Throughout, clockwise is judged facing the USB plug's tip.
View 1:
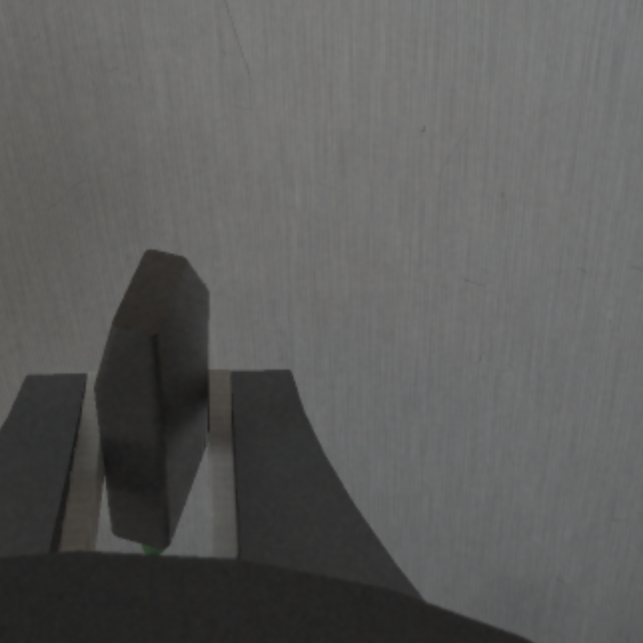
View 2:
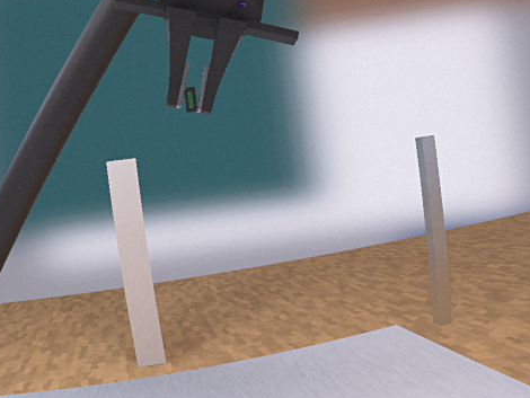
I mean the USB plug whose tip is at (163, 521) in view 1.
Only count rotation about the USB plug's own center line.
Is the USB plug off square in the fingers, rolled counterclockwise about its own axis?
Yes
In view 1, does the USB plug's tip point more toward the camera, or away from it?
Away
